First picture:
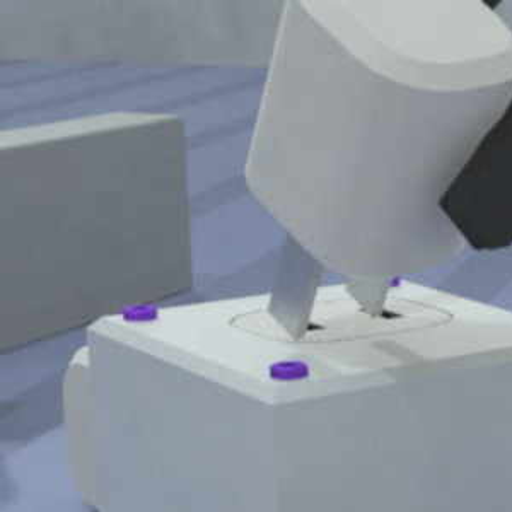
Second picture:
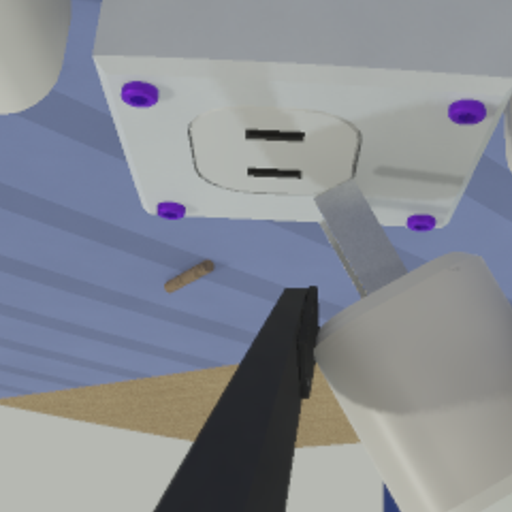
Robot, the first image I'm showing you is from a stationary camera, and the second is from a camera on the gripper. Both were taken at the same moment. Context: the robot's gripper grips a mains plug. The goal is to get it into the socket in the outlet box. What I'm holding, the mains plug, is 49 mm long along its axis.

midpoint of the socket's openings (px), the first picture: (342, 318)
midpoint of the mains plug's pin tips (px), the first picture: (324, 315)
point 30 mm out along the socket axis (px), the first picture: (335, 103)
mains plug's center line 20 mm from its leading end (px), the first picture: (358, 196)
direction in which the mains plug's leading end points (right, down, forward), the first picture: [-0.35, 0.72, 0.60]
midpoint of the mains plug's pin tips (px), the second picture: (334, 201)
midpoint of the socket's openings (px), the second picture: (274, 155)
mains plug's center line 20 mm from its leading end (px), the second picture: (402, 318)
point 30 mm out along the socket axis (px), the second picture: (263, 366)
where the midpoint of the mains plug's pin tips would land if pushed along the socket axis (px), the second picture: (335, 181)
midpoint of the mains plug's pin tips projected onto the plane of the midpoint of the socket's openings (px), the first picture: (325, 338)

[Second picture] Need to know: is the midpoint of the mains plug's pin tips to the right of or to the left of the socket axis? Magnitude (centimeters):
0.90 cm right

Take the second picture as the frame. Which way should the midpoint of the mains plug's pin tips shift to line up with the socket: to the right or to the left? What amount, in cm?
0.90 cm left

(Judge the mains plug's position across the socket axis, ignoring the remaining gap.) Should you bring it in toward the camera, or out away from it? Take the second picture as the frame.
In toward the camera

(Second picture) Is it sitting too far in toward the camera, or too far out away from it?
Too far out away from it

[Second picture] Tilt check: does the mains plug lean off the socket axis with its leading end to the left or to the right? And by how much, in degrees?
30° left

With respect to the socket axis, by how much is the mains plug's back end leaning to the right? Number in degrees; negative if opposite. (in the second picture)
+30

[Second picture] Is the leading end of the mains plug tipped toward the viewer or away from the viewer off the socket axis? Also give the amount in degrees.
2° toward

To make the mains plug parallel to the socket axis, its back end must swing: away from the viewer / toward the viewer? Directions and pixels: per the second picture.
toward

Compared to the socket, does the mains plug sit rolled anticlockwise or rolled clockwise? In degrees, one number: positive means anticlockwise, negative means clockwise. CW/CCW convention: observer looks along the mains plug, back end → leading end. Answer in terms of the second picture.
+8
